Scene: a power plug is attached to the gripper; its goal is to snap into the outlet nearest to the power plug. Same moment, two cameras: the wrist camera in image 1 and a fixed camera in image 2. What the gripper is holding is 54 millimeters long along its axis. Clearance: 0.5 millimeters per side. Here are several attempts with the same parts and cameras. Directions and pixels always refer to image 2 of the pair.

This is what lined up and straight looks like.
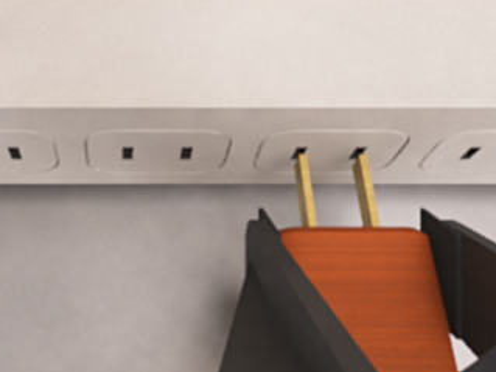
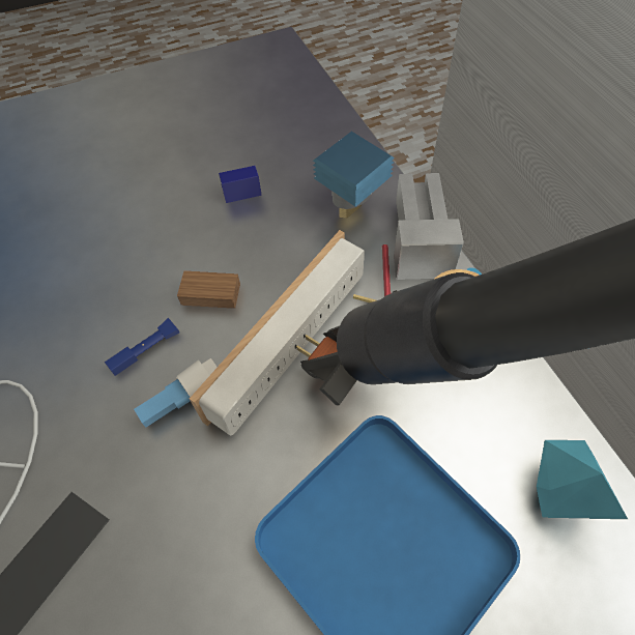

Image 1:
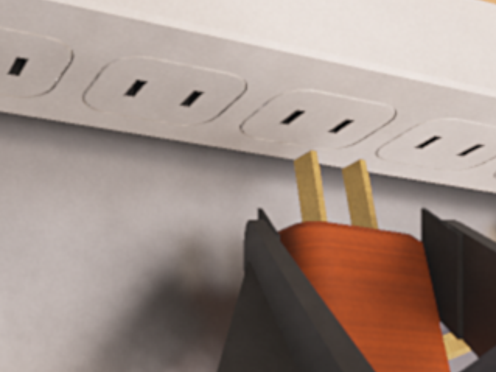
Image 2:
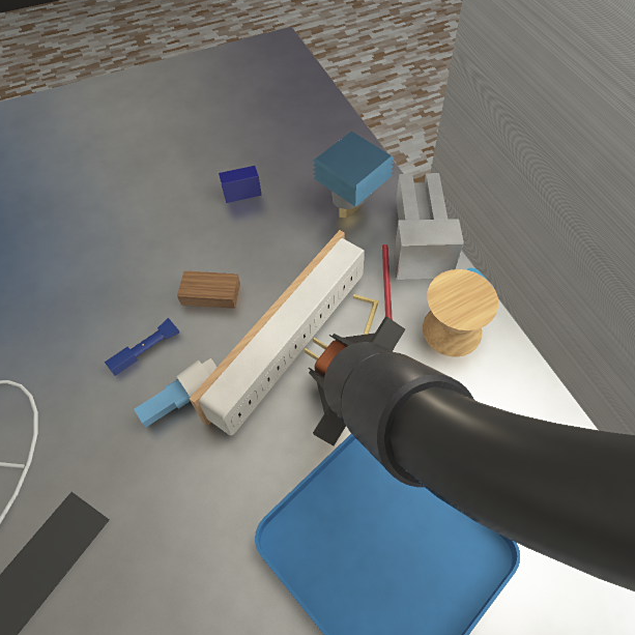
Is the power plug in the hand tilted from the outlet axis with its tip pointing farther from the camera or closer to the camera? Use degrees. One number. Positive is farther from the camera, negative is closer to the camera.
-1.9
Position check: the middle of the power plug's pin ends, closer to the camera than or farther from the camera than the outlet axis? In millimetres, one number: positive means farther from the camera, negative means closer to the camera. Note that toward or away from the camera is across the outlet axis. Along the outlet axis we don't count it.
1.1
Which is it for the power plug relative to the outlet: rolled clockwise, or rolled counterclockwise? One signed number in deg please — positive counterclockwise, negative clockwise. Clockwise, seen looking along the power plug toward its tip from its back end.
-1.8

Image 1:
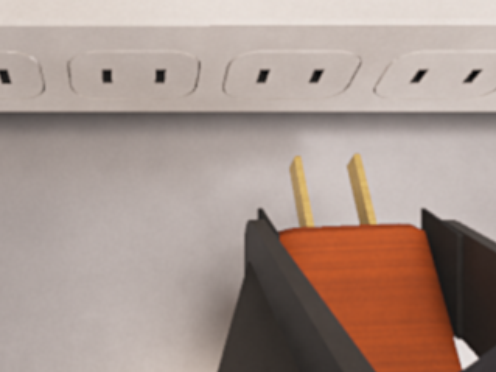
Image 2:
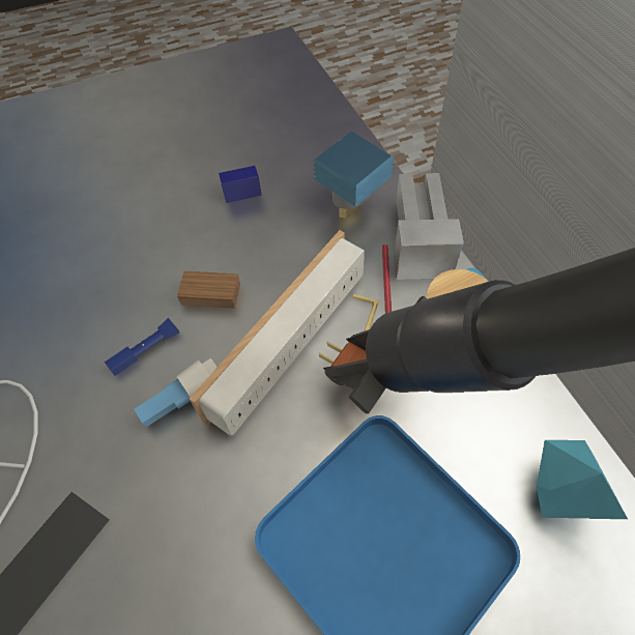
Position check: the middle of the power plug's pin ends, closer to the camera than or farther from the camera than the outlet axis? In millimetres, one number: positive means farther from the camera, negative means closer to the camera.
-2.7
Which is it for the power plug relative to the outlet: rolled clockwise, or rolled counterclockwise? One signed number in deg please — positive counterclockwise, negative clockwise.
-0.1

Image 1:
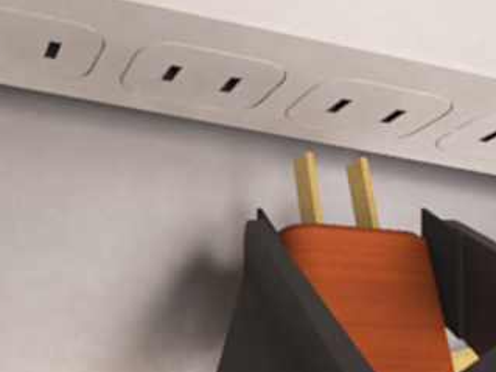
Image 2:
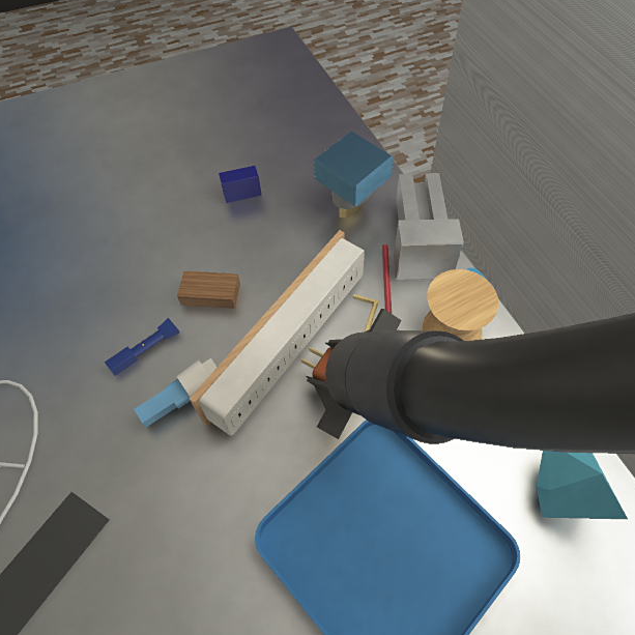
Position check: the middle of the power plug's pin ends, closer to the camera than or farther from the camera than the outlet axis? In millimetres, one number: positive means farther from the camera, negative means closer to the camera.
7.1
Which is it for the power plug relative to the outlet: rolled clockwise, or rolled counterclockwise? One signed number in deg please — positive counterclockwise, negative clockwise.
0.2

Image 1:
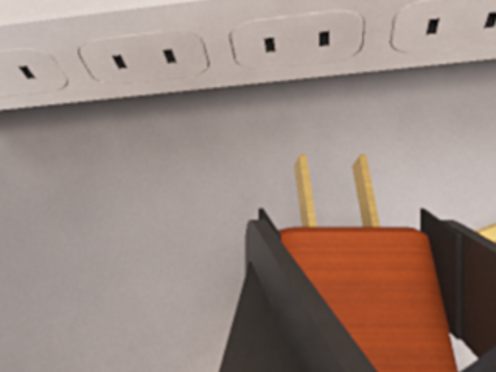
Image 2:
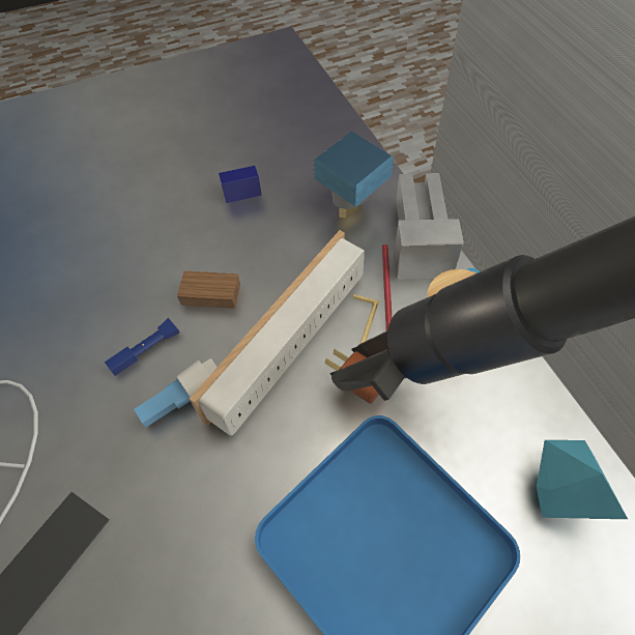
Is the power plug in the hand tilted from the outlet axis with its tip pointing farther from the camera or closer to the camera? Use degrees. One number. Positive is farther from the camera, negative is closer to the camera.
0.0
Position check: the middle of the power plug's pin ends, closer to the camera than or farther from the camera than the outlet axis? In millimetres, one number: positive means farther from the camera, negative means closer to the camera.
1.2
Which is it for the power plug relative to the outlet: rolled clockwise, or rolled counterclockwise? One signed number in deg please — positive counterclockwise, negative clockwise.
-13.2
